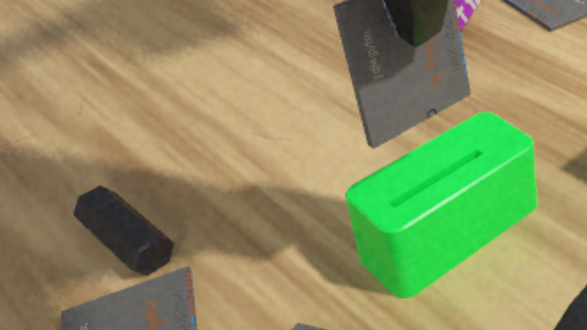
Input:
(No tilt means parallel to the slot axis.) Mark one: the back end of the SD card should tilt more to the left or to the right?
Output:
right
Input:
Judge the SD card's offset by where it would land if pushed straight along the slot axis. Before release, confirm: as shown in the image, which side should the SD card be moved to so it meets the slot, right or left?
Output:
Right
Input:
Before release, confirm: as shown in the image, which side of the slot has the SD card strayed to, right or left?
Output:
Left
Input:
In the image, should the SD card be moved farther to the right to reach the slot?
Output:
Yes
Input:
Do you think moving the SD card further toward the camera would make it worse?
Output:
Yes
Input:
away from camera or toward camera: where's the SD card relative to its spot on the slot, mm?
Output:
toward camera, 5 mm
